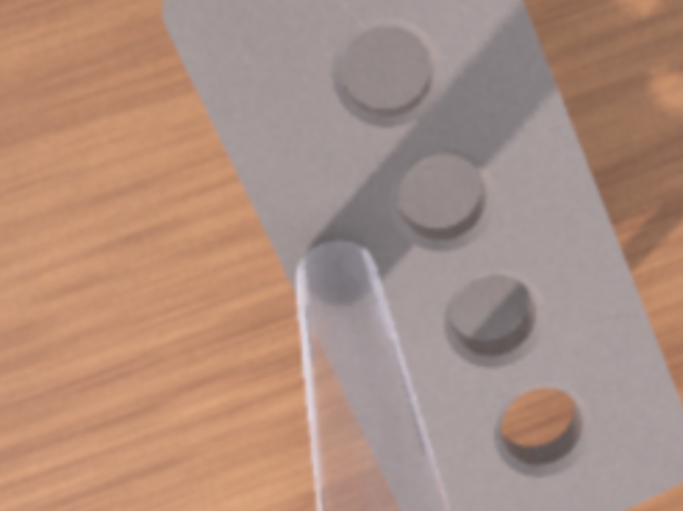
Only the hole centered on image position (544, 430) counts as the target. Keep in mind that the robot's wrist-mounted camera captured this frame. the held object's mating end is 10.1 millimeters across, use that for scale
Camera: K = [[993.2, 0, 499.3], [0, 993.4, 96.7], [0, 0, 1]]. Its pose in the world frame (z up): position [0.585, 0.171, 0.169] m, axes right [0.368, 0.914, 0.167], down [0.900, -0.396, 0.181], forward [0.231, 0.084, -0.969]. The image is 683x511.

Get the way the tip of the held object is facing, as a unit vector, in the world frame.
[-0.06, -0.05, -1.00]

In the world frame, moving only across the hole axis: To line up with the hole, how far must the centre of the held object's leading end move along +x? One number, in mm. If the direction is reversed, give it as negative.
+32.1

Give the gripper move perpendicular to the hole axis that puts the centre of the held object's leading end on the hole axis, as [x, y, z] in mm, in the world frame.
[32.1, 16.0, 0.0]

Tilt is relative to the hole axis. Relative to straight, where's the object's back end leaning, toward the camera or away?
It's leaning away from the camera.

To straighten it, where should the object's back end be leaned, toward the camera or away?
It should be leaned toward the camera.

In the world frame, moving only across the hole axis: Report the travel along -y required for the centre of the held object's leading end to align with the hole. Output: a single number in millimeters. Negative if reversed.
-16.0

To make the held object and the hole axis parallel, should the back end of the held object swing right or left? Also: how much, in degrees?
Left, 3 deg

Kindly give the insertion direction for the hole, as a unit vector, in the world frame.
[0.00, 0.00, -1.00]

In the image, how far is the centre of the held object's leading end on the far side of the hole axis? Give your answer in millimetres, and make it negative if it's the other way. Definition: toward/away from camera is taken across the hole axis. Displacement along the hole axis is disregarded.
-29.2

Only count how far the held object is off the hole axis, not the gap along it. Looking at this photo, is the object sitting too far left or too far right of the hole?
It's sitting too far left.
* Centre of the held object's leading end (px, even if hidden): x=336, y=275
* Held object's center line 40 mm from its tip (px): x=371, y=454
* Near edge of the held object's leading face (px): x=327, y=243
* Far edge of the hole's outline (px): x=552, y=467
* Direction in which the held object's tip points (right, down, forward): [-0.23, -0.22, 0.95]

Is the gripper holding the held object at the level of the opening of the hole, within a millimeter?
Yes
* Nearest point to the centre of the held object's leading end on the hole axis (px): x=544, y=432
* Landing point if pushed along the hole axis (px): x=336, y=274
